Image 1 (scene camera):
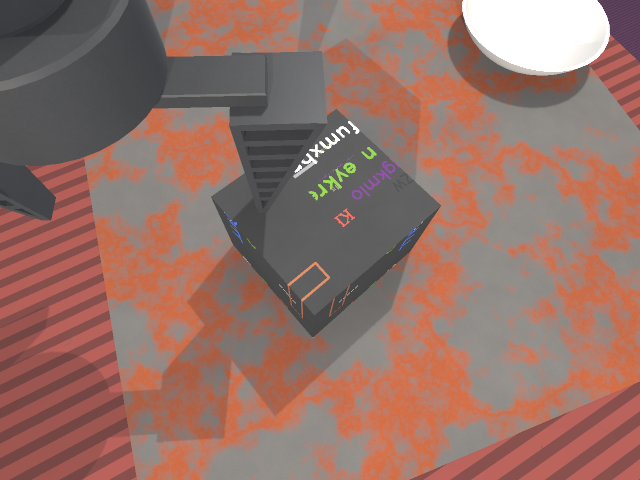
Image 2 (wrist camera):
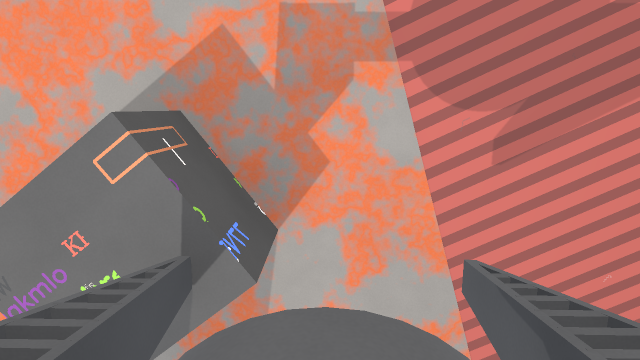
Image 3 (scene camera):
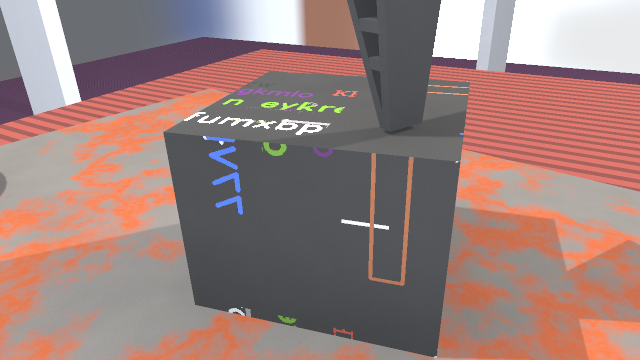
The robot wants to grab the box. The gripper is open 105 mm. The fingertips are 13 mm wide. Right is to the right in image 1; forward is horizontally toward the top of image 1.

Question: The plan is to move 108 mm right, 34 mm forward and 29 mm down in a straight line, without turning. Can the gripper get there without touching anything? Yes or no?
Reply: No
